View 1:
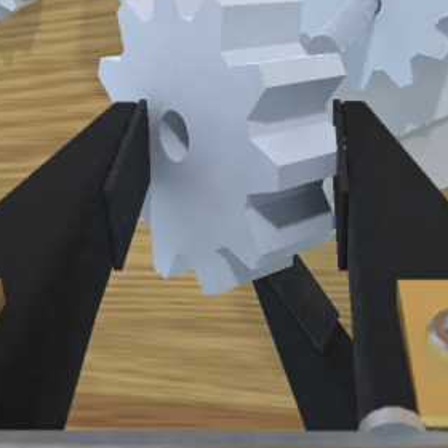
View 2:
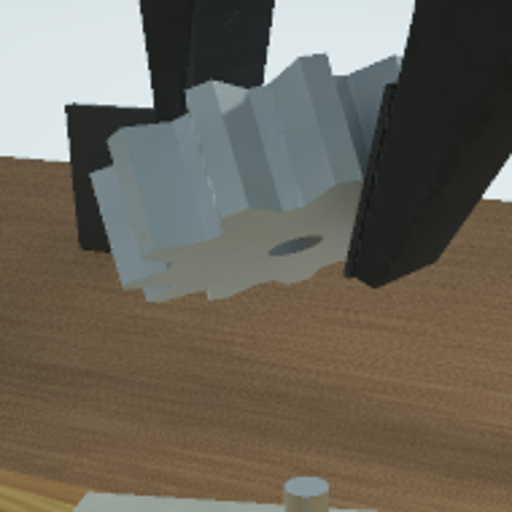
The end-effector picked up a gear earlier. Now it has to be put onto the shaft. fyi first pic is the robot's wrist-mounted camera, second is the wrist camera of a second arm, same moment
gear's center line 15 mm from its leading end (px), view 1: (179, 134)
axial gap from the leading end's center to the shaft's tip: 38.6 mm
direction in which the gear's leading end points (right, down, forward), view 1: [0.74, -0.09, 0.67]
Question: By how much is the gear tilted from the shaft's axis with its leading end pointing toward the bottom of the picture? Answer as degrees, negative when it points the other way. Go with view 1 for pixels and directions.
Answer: 8
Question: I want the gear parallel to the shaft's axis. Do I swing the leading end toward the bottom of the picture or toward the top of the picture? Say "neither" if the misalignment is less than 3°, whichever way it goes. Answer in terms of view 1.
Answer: up
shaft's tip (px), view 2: (306, 486)
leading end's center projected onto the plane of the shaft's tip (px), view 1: (314, 50)
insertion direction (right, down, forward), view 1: [0.32, -0.31, 0.89]
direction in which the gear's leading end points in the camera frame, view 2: [0.28, 0.96, 0.01]
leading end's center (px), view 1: (250, 120)
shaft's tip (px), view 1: (323, 51)
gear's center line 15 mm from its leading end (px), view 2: (267, 146)
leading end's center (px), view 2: (295, 245)
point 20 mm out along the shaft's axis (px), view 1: (294, 83)
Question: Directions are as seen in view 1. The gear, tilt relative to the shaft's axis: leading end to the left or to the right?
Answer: right
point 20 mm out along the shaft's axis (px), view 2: (306, 369)
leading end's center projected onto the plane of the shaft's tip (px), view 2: (297, 483)
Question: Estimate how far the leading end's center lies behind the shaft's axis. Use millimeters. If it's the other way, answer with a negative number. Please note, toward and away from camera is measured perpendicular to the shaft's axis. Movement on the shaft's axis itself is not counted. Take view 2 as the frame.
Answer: 1.3
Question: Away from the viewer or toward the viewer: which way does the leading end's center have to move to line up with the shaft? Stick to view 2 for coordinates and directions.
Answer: toward
